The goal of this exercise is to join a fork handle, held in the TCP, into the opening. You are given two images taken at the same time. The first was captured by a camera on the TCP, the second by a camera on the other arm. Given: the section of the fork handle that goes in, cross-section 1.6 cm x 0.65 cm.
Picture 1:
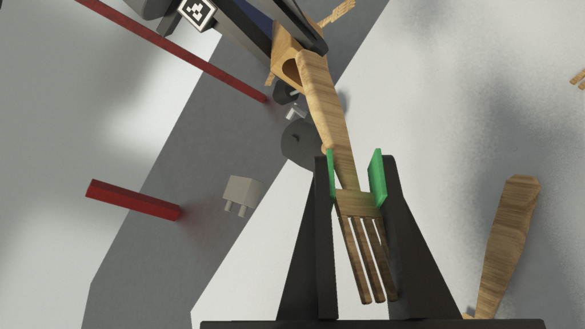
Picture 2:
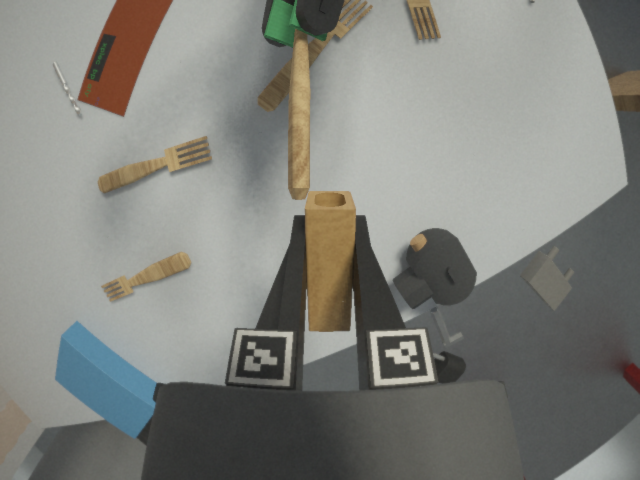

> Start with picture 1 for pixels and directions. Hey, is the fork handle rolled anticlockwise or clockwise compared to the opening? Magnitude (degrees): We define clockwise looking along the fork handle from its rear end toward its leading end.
13° anticlockwise
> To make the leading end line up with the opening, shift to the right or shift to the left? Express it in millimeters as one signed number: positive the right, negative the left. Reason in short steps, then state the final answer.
Leading end at [308, 54], opening at [300, 73]
Gap along the axis ≈ 1.2 mm
Pushed straight in, it lands at [308, 52]
Its miss has a component of 9.5 px to the right
Scale that way ≈ 2.01 px/mm
Offset = 9.5 / 2.01 = 4.7 mm
Answer: -4.7
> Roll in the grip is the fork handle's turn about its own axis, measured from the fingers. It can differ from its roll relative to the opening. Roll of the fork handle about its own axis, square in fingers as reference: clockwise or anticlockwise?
Clockwise
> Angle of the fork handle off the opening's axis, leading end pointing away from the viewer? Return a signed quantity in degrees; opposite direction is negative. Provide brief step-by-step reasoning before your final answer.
Leading end at [308, 54]
50 mm back along its center line: [334, 134]
If it were straight, that would be at [314, 123]
The difference has a component of 14.8 px away from the viewer
At about 1.87 px/mm, that's 14.8 / 1.87 = 7.9 mm
Its rear end leans asin(7.9 / 50) = 9° that way, so its leading end points toward the viewer
Answer: -9
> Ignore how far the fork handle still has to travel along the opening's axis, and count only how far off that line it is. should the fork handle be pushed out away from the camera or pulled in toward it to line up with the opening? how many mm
pushed out away from the camera, 11.2 mm
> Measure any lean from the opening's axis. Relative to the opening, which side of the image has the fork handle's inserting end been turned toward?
Left
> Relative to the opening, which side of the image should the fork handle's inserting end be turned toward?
Right
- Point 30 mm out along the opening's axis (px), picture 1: [302, 111]
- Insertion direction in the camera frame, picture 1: [-0.02, -0.75, 0.66]
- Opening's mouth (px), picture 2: [329, 199]
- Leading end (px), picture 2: [298, 199]
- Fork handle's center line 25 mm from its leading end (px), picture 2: [298, 129]
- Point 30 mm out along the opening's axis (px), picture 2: [330, 117]
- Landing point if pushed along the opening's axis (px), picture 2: [298, 202]
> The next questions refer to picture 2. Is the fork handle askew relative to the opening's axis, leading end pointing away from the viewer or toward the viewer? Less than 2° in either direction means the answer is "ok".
Toward
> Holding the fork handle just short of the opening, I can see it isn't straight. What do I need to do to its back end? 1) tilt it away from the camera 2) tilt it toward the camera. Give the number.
2
